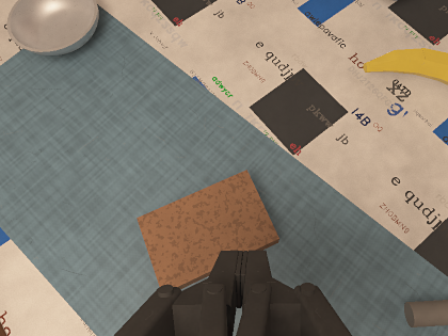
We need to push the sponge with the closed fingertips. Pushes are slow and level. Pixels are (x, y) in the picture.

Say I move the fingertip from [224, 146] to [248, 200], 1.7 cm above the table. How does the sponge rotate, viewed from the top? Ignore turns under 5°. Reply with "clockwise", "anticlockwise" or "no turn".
clockwise

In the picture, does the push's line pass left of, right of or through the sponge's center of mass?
Right of it

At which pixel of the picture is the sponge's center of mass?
[209, 230]
